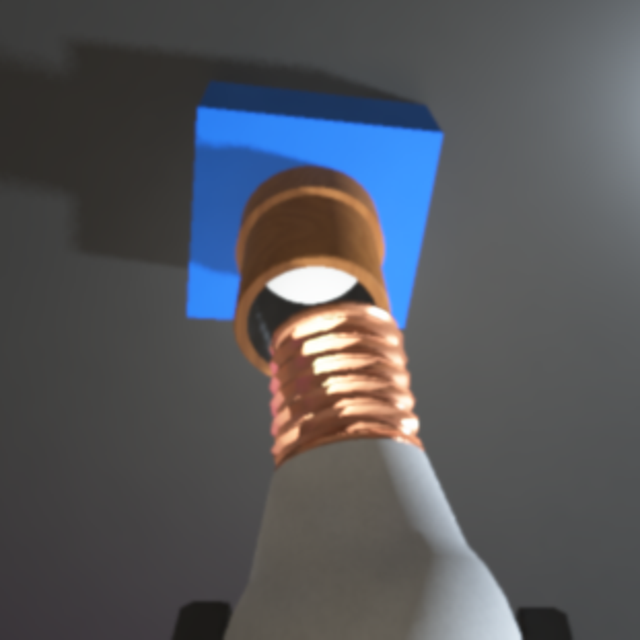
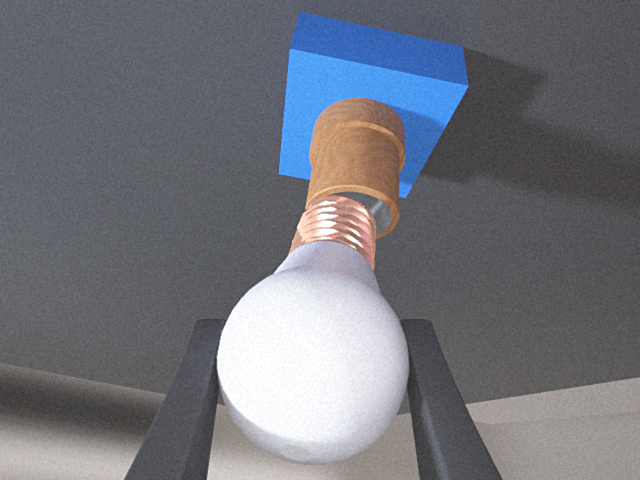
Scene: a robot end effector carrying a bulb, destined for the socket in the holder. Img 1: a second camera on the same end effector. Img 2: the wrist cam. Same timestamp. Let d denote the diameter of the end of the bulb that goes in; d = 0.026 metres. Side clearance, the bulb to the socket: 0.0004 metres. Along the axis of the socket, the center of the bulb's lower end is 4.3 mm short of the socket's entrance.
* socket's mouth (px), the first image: (313, 323)
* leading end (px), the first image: (335, 335)
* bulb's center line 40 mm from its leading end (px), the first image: (360, 569)
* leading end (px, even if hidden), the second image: (337, 226)
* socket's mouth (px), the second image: (351, 217)
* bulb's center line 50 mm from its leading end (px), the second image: (315, 346)
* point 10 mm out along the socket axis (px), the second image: (349, 241)
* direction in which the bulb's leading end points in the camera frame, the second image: [0.15, -0.60, 0.78]
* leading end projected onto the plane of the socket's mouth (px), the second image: (338, 216)
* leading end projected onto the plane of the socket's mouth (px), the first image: (334, 321)
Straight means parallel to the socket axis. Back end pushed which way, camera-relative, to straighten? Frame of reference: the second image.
Away from the camera.
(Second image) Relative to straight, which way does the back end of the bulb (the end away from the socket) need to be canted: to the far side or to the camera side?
Far side
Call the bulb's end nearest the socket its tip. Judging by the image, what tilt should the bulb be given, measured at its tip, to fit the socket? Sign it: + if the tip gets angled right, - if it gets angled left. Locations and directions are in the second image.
-2°
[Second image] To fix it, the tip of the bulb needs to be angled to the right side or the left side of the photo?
It needs to be angled to the left side.
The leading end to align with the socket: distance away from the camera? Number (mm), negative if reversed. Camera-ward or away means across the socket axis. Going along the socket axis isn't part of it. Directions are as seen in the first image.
0.1
